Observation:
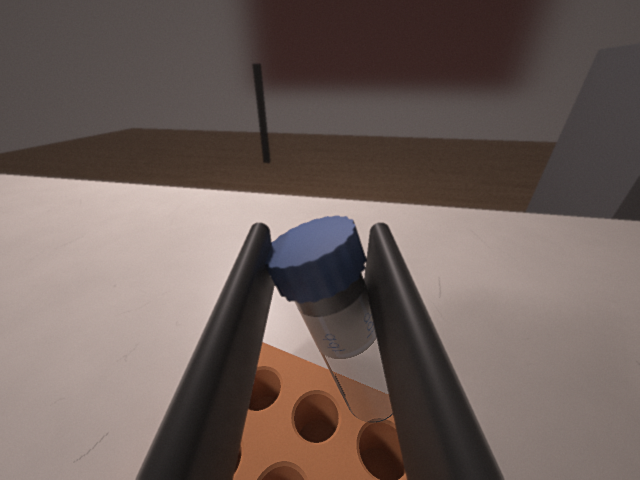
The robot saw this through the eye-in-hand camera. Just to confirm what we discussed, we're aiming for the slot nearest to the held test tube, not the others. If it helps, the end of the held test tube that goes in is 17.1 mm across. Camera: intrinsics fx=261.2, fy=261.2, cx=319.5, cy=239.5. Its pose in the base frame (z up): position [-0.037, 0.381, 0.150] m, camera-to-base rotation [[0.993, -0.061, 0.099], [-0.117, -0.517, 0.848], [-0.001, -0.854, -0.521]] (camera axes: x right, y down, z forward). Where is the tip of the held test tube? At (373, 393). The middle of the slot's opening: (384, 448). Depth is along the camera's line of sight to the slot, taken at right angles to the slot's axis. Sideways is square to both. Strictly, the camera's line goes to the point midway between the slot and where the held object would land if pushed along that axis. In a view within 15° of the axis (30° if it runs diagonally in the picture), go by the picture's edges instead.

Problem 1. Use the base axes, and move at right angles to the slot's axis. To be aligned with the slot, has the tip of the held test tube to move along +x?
Yes
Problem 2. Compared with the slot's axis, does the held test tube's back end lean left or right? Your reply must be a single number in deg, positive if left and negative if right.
+21
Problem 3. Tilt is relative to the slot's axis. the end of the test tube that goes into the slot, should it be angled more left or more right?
left
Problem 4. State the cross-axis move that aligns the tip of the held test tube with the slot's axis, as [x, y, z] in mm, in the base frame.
[6.9, -2.3, 0.0]
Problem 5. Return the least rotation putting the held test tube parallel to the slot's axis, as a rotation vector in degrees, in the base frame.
[8, 19, 0]
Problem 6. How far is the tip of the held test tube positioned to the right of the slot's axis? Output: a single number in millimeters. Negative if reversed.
-7.1
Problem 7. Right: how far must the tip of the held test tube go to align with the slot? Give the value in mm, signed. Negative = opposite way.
+7.1
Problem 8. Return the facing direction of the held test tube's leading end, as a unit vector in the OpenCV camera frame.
[0.34, 0.85, 0.40]
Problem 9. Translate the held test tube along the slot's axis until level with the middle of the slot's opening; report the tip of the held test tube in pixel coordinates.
(363, 443)
